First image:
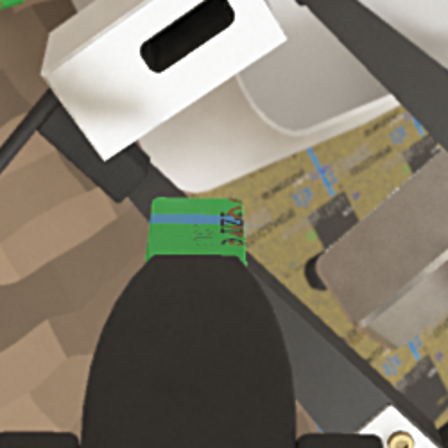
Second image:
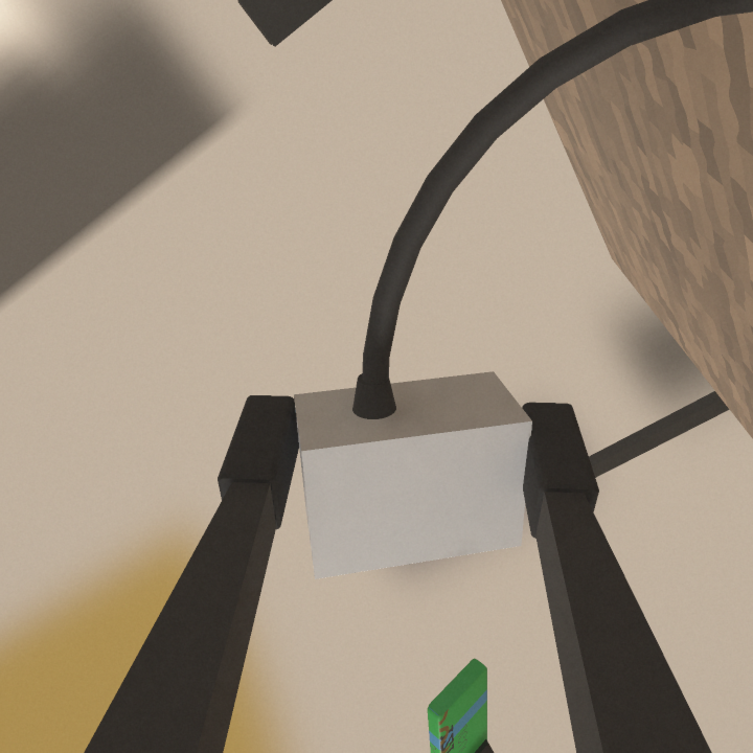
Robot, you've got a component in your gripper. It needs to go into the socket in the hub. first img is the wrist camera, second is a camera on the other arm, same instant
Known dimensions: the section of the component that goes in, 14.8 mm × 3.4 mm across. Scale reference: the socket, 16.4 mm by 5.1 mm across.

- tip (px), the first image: (197, 207)
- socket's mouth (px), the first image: (186, 33)
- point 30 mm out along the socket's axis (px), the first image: (196, 87)
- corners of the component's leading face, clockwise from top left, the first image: (154, 197), (240, 198), (240, 216), (154, 216)
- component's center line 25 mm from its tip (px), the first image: (194, 276)
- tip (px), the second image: (457, 686)
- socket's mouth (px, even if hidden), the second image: (379, 531)
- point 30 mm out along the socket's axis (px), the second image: (384, 638)
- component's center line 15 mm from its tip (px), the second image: (459, 732)
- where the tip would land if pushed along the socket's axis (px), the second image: (461, 590)
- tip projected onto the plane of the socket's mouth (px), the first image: (190, 152)

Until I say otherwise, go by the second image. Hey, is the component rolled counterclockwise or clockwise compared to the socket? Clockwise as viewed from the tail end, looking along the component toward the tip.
clockwise

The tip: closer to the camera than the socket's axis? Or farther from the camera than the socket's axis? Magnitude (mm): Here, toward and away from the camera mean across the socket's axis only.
15 mm closer

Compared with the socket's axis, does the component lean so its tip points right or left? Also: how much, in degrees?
3 degrees left

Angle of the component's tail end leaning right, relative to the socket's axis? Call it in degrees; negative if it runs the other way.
3

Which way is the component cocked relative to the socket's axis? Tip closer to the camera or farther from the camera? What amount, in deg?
3 degrees closer

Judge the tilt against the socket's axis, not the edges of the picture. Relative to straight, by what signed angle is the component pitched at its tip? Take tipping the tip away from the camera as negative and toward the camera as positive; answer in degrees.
+3°

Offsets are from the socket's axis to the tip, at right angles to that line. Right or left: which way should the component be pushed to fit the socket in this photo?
It should be pushed to the left.
